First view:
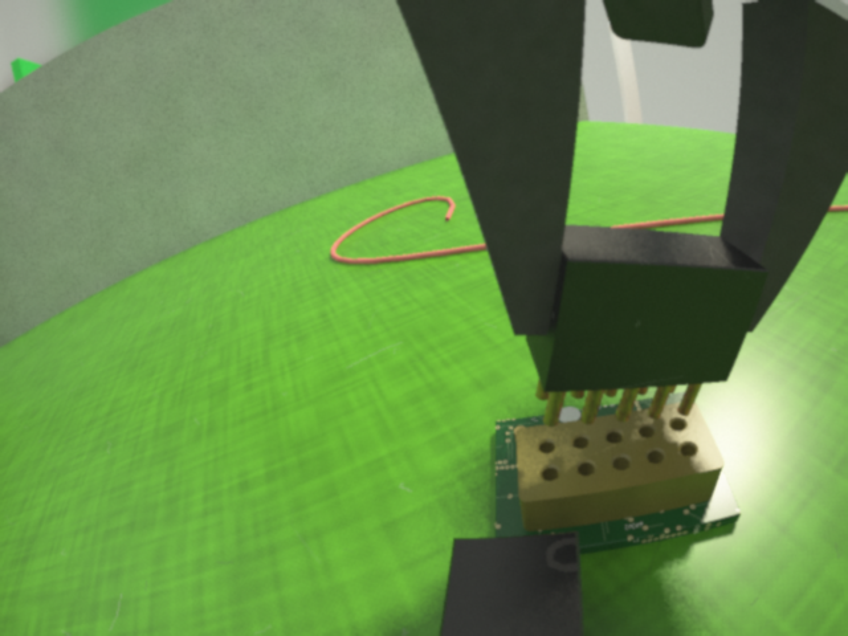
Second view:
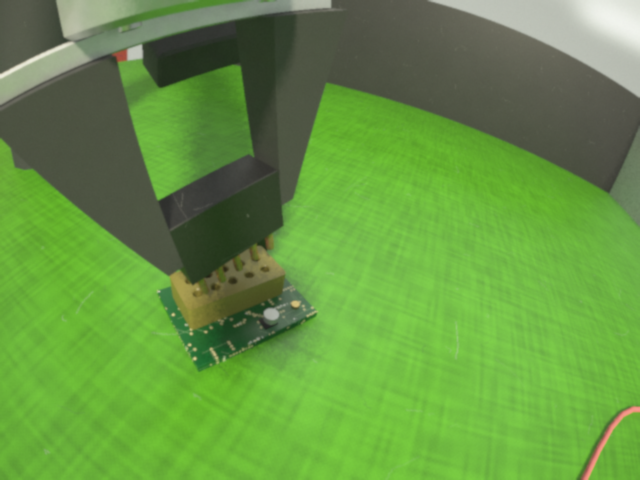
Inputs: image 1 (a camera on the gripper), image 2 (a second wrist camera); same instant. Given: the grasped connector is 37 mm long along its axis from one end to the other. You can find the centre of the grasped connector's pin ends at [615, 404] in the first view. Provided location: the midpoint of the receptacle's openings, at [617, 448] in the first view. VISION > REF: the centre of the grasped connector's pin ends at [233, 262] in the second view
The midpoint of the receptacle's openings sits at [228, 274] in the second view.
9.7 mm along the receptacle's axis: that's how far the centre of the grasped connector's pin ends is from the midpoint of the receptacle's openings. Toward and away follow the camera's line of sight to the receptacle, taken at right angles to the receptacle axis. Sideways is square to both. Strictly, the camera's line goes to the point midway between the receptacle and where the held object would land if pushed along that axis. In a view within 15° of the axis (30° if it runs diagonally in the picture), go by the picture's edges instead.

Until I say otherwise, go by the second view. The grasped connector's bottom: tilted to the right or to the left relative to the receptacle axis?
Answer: right

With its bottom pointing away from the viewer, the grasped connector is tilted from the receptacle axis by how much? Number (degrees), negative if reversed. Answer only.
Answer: 7

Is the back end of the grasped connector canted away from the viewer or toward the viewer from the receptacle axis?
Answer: toward

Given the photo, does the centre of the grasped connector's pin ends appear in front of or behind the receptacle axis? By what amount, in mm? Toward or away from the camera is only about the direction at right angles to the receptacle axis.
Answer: in front, 3.8 mm

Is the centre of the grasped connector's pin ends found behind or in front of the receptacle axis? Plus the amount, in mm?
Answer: in front, 3.8 mm

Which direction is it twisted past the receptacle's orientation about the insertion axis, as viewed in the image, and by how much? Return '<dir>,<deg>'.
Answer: counterclockwise,7
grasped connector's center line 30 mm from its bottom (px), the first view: [652, 278]
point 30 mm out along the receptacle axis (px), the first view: [622, 338]
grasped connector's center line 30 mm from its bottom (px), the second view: [217, 202]
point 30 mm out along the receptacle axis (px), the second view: [229, 213]
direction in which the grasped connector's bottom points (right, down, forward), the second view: [0.00, 0.71, 0.70]
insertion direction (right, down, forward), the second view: [-0.18, 0.80, 0.57]
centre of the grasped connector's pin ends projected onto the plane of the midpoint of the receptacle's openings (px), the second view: [232, 280]
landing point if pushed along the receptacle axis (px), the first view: [614, 435]

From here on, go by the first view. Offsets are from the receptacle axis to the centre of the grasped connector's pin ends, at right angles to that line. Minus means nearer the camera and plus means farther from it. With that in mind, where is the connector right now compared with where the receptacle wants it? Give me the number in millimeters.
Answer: +4.1 mm

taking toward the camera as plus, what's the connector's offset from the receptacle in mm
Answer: -4.1 mm
